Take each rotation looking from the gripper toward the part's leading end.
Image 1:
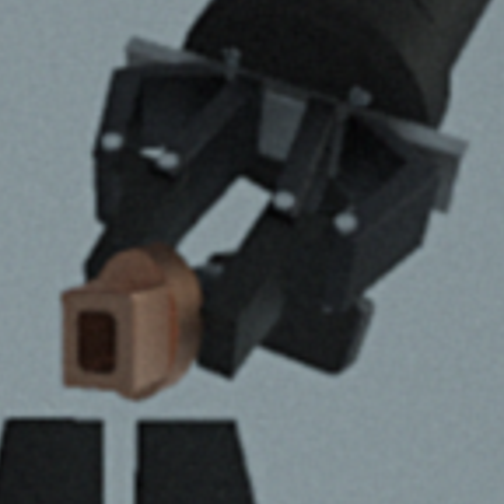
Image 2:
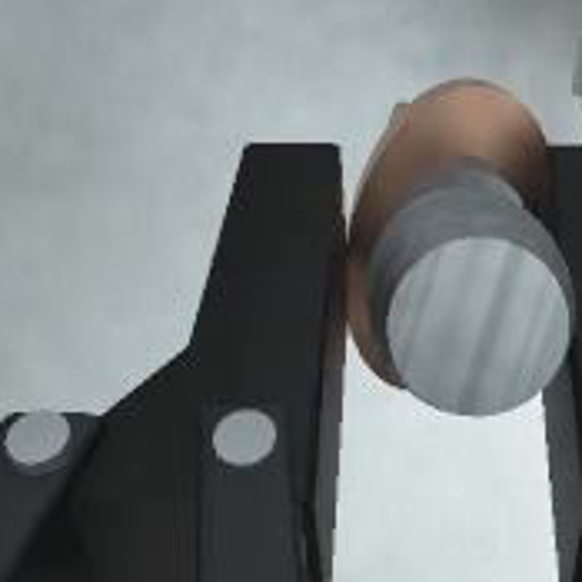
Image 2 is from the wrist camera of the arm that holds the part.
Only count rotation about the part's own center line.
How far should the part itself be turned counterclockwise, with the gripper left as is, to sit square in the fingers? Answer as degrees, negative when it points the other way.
17
